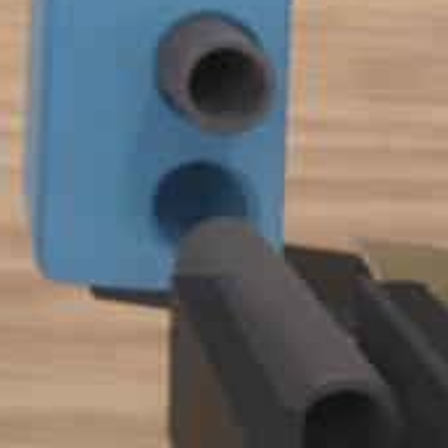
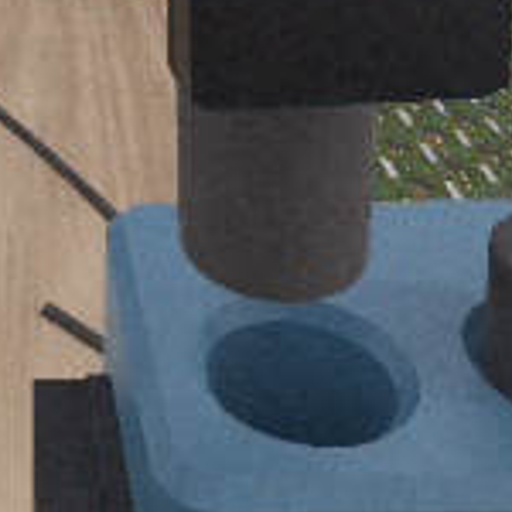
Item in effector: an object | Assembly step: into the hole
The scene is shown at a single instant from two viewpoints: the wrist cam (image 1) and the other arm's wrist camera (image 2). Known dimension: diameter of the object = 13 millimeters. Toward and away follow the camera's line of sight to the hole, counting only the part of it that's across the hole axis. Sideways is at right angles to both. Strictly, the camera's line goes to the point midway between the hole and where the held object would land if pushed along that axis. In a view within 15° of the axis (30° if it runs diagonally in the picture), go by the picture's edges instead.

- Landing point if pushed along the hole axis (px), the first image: (202, 229)
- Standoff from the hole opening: 10 mm
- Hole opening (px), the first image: (203, 212)
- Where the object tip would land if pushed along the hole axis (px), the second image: (267, 364)
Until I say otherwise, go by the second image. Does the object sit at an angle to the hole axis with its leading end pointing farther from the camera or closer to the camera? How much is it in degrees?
6° farther
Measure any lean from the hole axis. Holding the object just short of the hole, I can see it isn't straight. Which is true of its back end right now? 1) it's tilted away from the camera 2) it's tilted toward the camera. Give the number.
2
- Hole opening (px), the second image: (301, 364)
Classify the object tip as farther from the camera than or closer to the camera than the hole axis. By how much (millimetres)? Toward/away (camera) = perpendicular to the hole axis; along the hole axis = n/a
1 mm closer
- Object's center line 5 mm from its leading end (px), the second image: (272, 173)
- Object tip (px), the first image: (223, 266)
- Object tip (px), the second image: (272, 236)
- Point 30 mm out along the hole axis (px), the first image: (283, 343)
